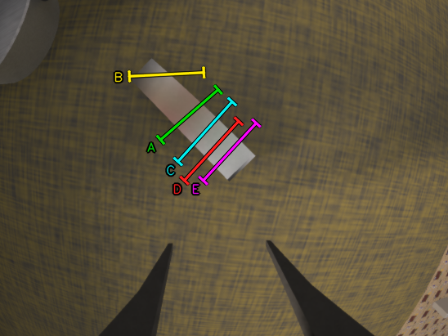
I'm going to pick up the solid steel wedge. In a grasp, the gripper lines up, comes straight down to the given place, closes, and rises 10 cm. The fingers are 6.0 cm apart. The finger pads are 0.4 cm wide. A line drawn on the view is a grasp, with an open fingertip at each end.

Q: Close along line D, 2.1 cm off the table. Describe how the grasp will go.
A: It's held firmly, and lifts cleanly.
